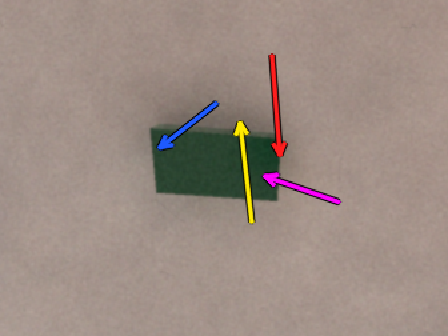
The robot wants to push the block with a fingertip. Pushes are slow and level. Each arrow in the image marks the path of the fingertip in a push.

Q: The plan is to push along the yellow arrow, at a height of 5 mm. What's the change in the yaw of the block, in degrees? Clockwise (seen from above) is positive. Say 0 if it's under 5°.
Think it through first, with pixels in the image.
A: The push goes from (251, 221) to (240, 123).
In the image, it goes mostly up.
The center of mass is at (219, 163).
The push's line passes right of the center of mass.
Pushing up, right of the center of mass, turns it counterclockwise.
Answer: -59
